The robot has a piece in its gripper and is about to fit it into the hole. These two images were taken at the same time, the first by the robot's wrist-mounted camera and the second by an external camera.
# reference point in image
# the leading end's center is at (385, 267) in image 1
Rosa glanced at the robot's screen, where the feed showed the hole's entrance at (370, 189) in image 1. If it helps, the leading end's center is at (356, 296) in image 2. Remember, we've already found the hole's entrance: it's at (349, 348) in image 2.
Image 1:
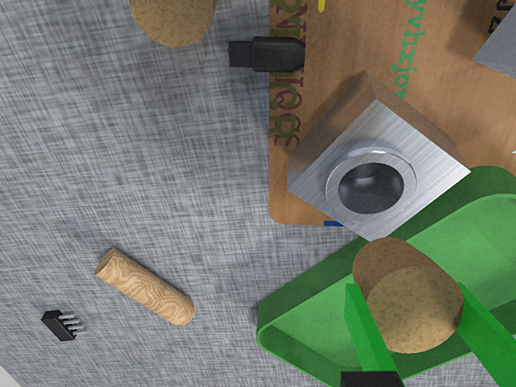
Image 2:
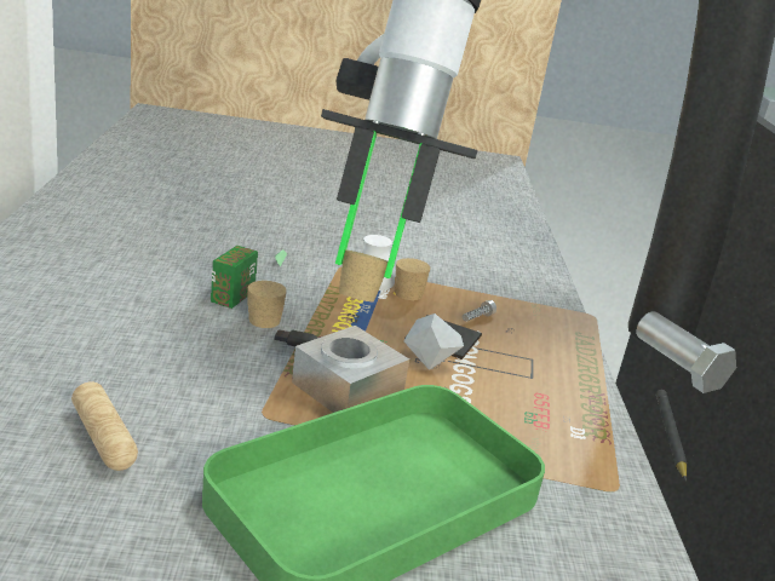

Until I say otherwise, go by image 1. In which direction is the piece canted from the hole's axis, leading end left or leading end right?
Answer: Left

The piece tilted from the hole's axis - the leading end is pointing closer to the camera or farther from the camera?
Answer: Farther

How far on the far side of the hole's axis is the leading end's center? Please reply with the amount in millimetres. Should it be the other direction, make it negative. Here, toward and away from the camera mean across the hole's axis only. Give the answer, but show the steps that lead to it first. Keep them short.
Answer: Image 1: leading end at (385, 267), hole at (370, 189)
Image 2: leading end at (356, 296), hole at (349, 348)
Let g be the gap along the axis, d the offset away from image 1's camera, and s the offset to the right in image 1
s ≈ -1.2 mm
In image 1 it looks 33.4 mm out along the axis: 0.62 g + 0.79 d = 33.4
In image 2 it looks 39.6 mm out along the axis: 0.86 g - 0.49 d + 0.1 s = 39.6
Solving: g = 48.6 mm, d = 4.2 mm
Final answer: 4.2
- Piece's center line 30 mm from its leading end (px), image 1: (411, 307)
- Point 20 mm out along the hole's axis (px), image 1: (376, 215)
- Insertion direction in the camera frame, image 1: [0.08, -0.61, 0.79]
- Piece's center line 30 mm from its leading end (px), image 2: (366, 258)
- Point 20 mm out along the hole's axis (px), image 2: (352, 326)
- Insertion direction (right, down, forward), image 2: [-0.14, 0.89, 0.44]
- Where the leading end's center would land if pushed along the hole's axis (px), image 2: (348, 351)
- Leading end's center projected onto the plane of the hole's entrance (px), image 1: (369, 196)

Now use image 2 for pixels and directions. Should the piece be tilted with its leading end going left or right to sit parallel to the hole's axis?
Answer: Right

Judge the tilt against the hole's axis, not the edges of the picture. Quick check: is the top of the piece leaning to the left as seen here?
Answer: No.
